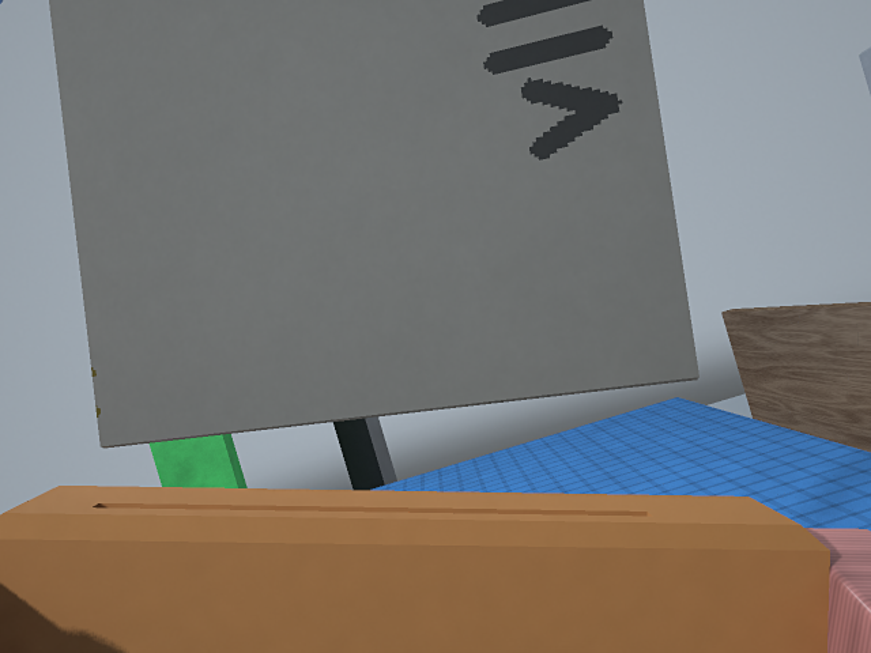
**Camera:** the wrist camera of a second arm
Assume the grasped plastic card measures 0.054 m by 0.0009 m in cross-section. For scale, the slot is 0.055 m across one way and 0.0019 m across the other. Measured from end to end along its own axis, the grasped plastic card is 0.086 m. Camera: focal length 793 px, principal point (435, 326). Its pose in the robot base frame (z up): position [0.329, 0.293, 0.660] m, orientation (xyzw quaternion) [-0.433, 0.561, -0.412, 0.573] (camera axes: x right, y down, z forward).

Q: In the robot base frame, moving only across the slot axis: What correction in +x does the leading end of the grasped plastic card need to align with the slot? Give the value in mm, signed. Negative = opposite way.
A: +11.5
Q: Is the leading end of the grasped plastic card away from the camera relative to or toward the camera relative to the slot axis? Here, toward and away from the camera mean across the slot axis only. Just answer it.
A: toward
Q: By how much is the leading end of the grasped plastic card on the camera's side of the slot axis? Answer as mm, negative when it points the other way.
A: +11.4
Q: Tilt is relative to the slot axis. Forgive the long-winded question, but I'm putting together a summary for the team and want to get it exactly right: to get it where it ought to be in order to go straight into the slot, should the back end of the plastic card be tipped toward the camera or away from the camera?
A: Toward
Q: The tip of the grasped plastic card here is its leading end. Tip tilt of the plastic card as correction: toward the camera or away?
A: As correction, the tip should be tilted 4° away from the camera.
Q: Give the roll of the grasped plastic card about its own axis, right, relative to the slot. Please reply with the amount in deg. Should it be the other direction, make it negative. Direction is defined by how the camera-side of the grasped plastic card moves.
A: -19
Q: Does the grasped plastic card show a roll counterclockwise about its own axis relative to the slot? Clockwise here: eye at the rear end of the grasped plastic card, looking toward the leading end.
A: no
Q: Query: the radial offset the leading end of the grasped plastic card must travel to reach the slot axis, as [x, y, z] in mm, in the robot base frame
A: [11.5, 0.3, 0.1]
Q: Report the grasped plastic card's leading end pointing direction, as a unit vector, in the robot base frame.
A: [-0.05, 0.15, -0.99]
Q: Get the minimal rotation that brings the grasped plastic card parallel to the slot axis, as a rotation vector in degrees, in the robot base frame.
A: [9, -3, -1]
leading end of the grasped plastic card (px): (367, 417)
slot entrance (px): (375, 509)
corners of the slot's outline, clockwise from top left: (96, 507), (103, 503), (642, 511), (648, 516)
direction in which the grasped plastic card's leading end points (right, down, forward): [0.13, 0.99, -0.04]
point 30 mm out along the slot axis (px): (382, 207)
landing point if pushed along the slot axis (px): (364, 542)
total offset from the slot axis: 11.5 mm
